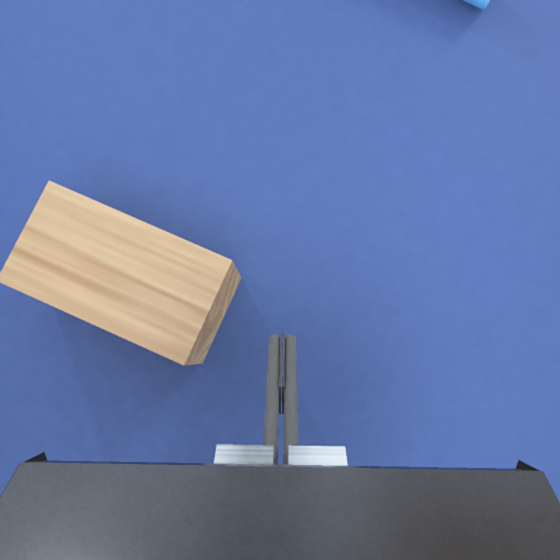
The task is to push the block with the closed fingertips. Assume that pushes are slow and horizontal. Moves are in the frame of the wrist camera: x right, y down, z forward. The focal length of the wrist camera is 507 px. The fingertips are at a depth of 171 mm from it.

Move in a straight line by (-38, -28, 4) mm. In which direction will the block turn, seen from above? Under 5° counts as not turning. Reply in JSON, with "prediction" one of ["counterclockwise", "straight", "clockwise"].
{"prediction": "counterclockwise"}
